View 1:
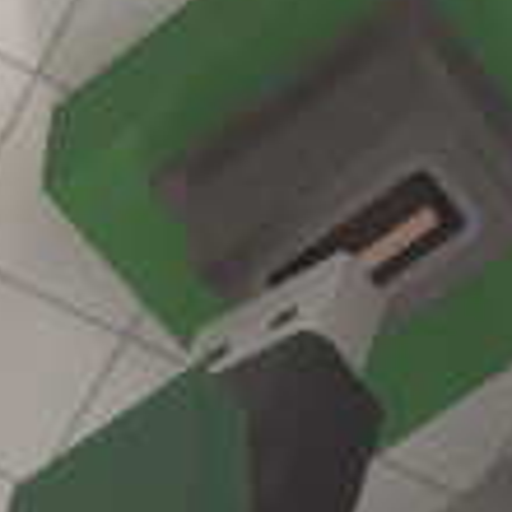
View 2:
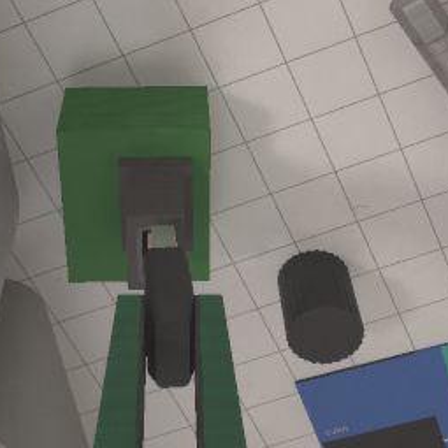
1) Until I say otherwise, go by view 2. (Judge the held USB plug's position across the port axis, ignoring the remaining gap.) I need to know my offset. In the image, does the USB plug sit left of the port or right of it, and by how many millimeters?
Right of it, 1 mm
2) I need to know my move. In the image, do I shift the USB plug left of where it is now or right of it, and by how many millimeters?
Left of it, 1 mm
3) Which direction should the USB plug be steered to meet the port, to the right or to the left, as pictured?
It should be steered to the left.
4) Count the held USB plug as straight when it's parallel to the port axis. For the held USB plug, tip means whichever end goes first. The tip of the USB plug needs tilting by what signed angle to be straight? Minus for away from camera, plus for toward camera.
+16.3°
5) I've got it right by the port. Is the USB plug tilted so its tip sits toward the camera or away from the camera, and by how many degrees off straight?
Tip away from the camera, 16.3°
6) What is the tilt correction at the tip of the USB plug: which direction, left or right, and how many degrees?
Right, 3.2°
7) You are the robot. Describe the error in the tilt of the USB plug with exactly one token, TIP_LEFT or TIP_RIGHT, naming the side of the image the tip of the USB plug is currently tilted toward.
TIP_LEFT
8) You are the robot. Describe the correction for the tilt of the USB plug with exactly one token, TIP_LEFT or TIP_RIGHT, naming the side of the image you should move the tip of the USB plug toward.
TIP_RIGHT
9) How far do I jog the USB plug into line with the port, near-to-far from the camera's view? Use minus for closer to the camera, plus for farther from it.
+5 mm
